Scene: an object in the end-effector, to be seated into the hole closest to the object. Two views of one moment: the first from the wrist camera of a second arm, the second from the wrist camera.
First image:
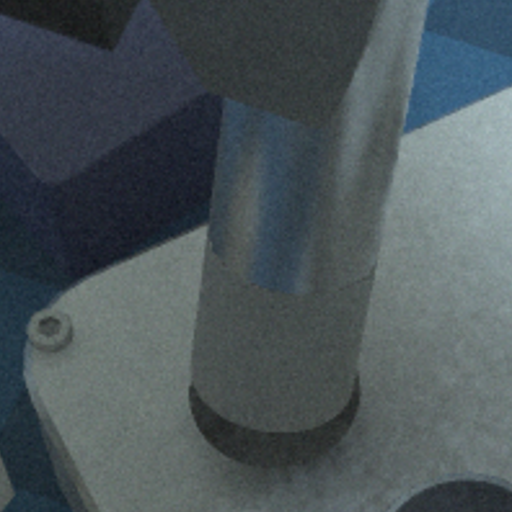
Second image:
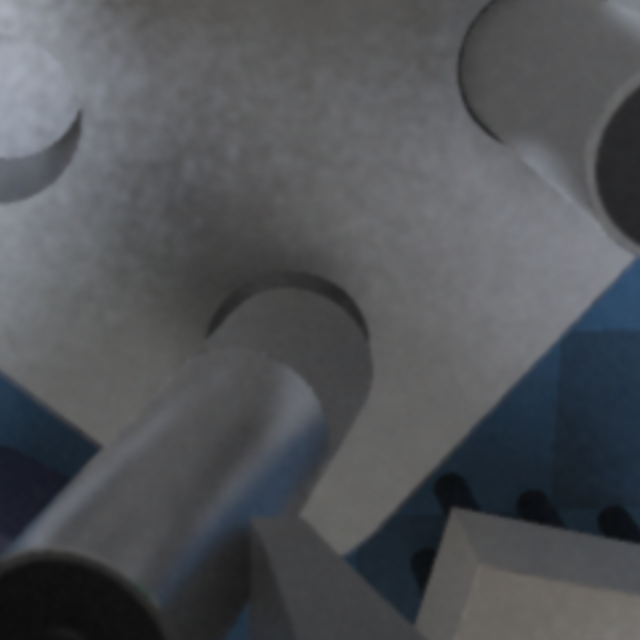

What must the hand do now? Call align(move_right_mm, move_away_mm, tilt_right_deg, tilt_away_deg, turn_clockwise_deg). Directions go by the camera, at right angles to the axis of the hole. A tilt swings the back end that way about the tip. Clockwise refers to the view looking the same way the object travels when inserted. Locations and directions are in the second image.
align(-0.4, -0.1, 21, 8, 0)
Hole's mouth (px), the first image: (274, 390)
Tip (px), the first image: (271, 376)
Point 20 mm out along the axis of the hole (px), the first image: (265, 308)
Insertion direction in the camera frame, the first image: [0.01, 0.42, 0.91]
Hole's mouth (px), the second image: (287, 349)
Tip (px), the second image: (294, 363)
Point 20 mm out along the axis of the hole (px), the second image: (310, 420)
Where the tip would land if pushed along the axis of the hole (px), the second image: (290, 349)
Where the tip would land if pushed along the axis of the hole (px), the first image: (273, 393)

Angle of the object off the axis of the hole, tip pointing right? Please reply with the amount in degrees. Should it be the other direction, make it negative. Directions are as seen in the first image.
-11
